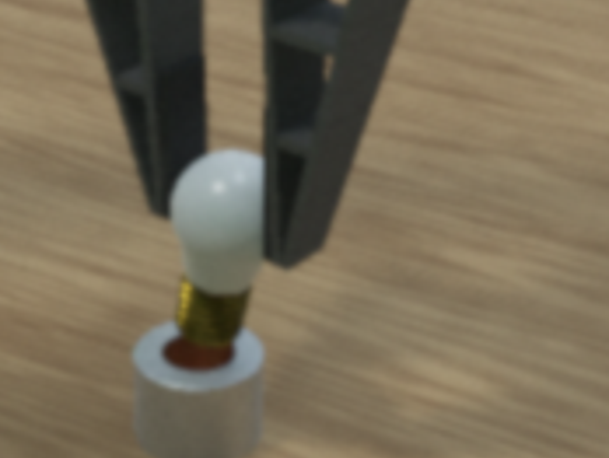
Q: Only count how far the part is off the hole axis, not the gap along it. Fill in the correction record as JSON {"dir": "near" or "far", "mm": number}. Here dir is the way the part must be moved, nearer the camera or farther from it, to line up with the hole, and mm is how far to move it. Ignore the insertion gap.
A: {"dir": "far", "mm": 2.8}
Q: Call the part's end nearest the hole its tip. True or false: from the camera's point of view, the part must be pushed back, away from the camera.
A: True
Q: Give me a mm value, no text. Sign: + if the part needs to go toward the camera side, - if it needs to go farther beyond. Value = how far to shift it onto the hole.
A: -2.8
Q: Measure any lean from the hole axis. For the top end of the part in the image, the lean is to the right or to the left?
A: right
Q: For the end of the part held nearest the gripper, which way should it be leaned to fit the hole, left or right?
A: left
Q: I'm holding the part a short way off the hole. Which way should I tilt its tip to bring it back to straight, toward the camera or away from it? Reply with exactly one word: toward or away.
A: toward
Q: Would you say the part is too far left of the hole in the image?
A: No
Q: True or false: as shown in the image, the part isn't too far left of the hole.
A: True
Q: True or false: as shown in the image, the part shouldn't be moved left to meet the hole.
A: False
